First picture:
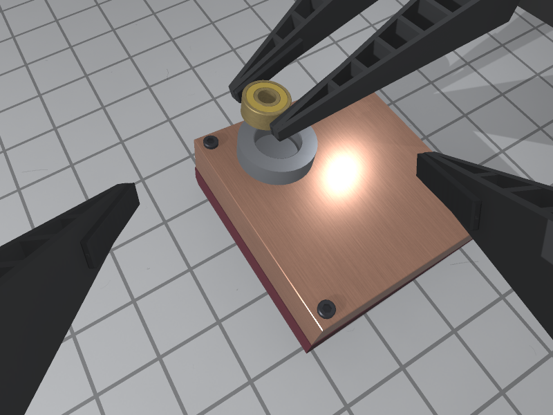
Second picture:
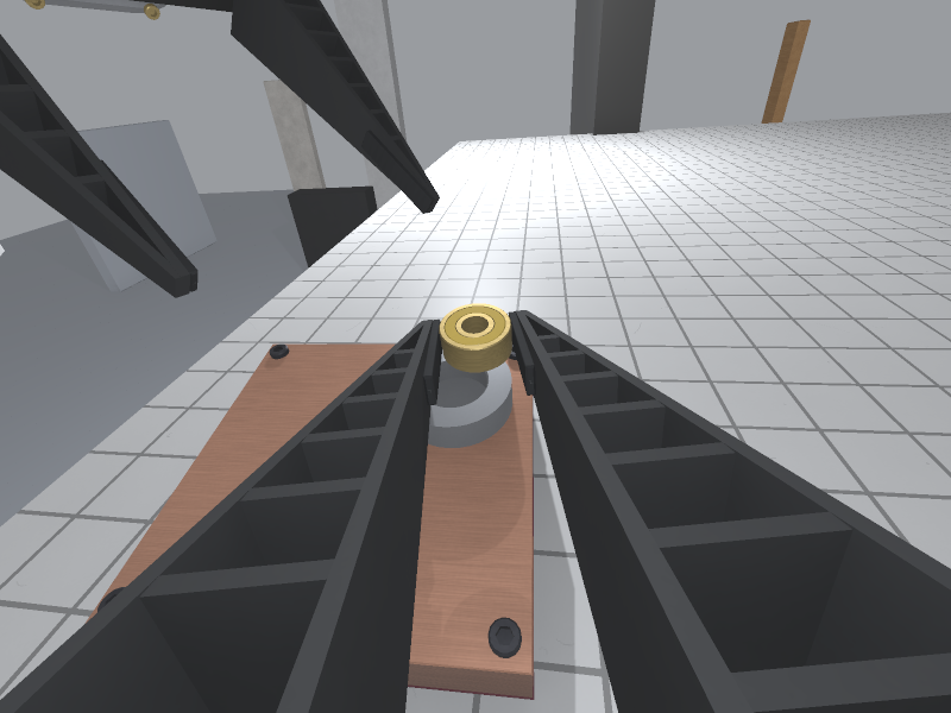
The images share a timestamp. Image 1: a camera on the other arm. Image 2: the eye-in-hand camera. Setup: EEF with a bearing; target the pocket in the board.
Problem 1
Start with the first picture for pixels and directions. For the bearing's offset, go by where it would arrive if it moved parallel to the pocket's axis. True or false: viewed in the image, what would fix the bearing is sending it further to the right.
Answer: True
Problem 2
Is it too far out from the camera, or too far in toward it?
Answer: Too far out from the camera, 4 mm.
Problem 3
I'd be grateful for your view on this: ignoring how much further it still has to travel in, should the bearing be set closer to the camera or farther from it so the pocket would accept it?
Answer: closer
